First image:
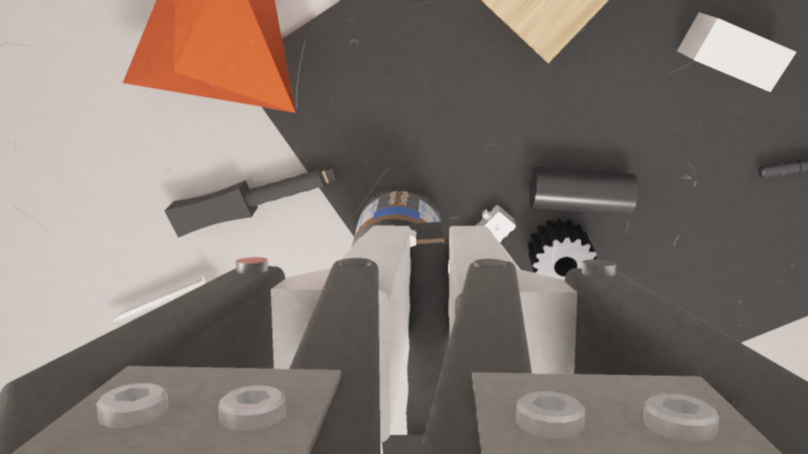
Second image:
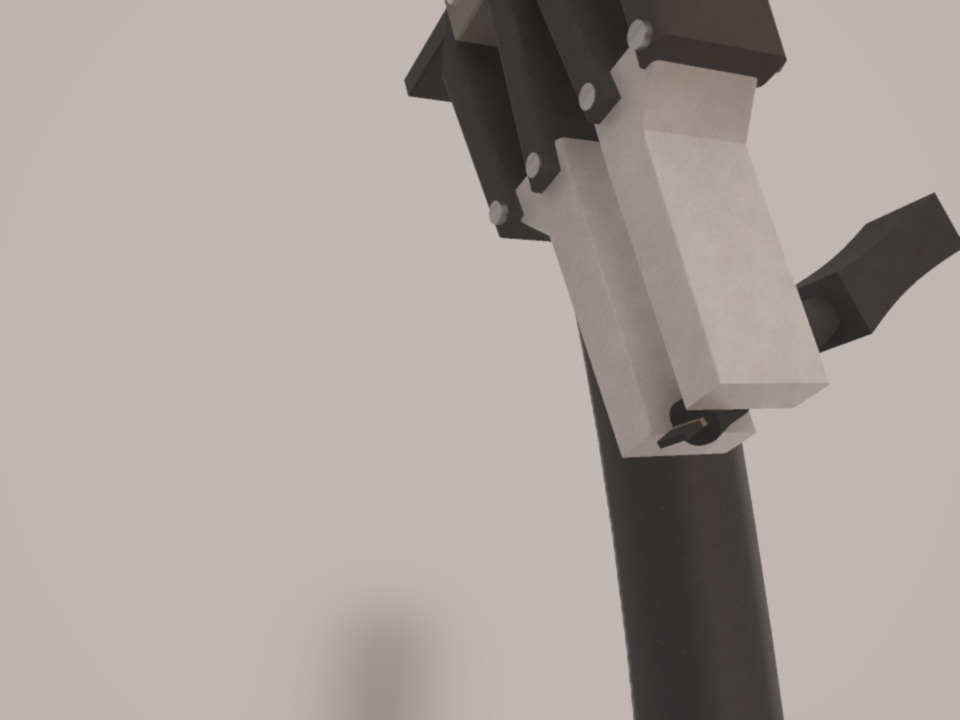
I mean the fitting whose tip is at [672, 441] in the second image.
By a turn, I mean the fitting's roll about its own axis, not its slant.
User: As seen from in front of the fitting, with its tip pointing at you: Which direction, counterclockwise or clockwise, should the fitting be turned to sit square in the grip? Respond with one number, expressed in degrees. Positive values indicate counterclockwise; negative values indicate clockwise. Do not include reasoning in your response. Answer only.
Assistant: 12.4

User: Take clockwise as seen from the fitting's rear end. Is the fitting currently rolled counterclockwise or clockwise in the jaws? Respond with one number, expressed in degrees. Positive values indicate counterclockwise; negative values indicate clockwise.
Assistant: 12.4
